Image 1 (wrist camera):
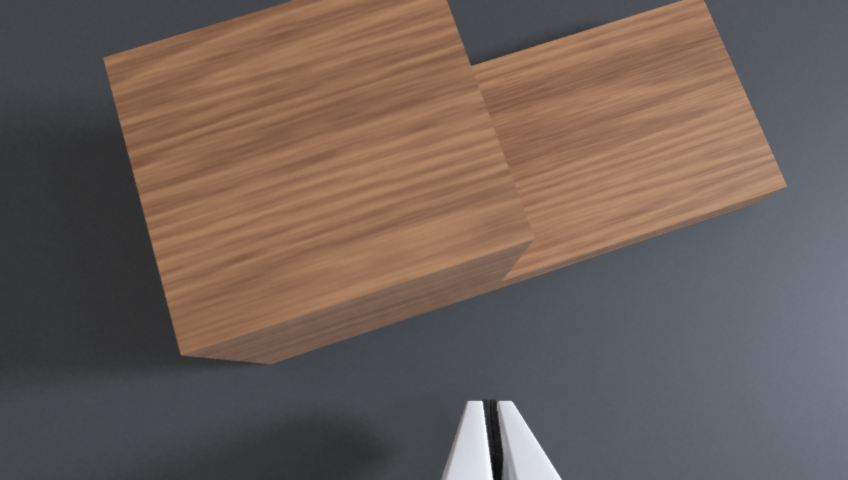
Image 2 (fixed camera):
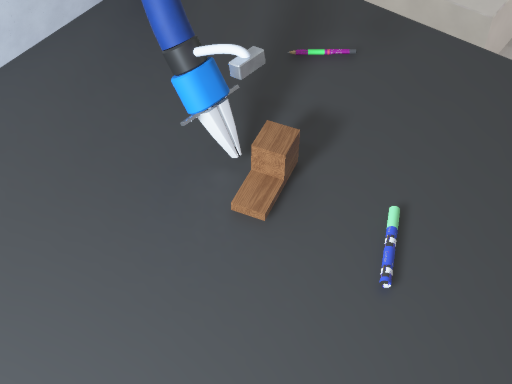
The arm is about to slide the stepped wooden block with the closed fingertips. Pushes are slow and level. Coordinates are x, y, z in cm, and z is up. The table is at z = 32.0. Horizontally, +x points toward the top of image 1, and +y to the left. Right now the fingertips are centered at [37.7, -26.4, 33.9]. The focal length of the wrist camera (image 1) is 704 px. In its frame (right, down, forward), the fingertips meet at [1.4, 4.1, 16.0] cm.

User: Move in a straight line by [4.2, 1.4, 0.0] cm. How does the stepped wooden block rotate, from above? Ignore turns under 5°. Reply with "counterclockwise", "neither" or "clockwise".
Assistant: neither
